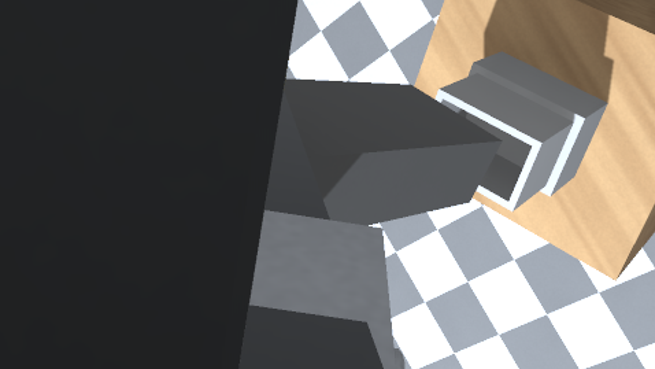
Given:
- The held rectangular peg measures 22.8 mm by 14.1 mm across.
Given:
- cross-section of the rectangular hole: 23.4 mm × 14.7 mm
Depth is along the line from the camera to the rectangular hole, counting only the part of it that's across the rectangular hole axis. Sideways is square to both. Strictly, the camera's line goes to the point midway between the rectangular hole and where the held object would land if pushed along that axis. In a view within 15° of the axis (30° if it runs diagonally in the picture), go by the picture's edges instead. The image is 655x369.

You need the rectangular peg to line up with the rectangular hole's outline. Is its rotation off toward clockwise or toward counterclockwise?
It's off toward clockwise.

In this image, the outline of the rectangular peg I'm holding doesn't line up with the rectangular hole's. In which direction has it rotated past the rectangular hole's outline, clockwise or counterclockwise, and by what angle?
Clockwise, 2°.

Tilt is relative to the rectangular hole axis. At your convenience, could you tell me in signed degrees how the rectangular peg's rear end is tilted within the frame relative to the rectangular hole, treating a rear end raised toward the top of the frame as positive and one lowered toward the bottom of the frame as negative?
+10°

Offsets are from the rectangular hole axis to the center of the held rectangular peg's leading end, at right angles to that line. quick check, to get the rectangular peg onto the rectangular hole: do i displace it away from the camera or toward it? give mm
away from the camera, 7 mm

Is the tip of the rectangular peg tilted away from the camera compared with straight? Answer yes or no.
yes

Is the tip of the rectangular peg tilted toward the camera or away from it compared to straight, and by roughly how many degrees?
Away from the camera, 7°

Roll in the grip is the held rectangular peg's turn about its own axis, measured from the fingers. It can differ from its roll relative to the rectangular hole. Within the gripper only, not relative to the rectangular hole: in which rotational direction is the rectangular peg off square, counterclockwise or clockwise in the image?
Clockwise

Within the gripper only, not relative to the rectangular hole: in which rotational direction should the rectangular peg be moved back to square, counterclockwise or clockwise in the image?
Counterclockwise

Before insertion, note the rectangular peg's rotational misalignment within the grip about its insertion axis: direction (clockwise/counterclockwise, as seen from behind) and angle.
Clockwise, 9°

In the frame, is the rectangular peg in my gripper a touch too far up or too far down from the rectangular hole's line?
up
